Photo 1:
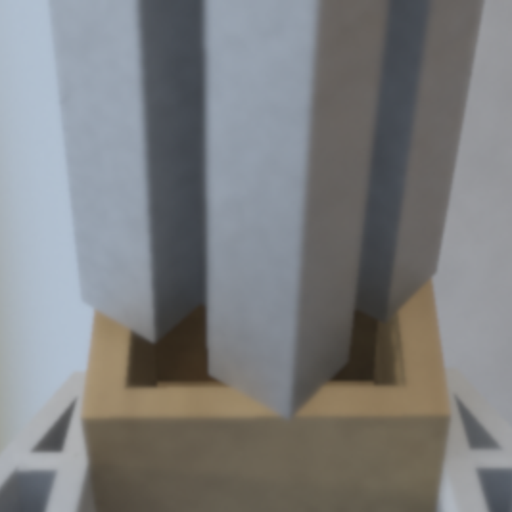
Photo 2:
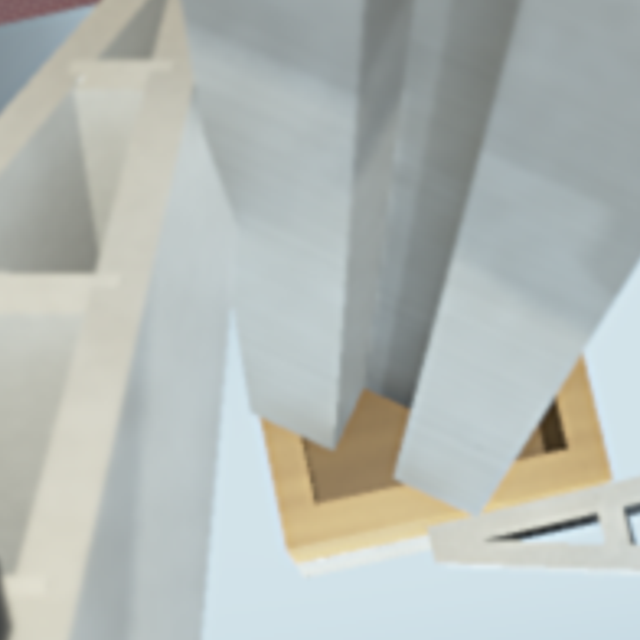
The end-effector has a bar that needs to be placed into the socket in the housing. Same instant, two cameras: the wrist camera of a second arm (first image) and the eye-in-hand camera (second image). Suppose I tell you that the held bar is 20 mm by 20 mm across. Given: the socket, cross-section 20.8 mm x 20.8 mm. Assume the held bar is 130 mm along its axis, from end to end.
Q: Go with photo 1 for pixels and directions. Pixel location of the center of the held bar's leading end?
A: (261, 286)

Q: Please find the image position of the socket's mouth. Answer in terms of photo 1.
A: (264, 294)

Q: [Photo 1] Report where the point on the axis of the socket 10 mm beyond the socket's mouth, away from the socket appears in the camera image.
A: (264, 190)

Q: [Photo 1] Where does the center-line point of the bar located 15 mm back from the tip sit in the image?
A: (267, 127)

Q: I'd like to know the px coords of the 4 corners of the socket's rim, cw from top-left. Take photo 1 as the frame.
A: (141, 214), (387, 212), (406, 386), (124, 388)

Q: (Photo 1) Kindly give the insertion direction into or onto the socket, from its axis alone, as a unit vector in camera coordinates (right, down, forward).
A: [0.02, 0.67, 0.74]

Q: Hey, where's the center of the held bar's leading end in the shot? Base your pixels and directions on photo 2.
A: (415, 352)

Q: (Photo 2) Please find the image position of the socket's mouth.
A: (414, 350)

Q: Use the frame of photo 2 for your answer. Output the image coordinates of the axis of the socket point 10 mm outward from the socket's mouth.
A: (416, 331)

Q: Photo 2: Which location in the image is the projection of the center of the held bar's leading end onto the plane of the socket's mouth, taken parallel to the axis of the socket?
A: (415, 353)

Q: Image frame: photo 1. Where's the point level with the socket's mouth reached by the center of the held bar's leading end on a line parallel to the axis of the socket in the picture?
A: (261, 294)

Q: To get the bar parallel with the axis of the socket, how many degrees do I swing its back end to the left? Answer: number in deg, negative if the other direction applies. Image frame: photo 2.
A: +1.7

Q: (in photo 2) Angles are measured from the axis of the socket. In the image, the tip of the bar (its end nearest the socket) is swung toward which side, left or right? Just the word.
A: left

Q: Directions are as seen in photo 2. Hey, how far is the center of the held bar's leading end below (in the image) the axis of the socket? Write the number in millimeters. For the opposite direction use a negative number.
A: +0.2

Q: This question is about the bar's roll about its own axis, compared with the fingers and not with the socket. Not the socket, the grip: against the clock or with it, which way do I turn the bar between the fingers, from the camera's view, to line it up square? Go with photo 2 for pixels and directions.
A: against

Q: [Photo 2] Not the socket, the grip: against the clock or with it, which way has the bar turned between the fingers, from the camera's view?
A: with

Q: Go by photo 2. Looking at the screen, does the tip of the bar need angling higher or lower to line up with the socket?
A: Higher

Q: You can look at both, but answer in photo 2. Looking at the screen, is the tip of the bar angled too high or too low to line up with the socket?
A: Too low

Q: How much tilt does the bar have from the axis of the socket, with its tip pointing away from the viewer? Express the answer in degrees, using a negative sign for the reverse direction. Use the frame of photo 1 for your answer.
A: +2.1
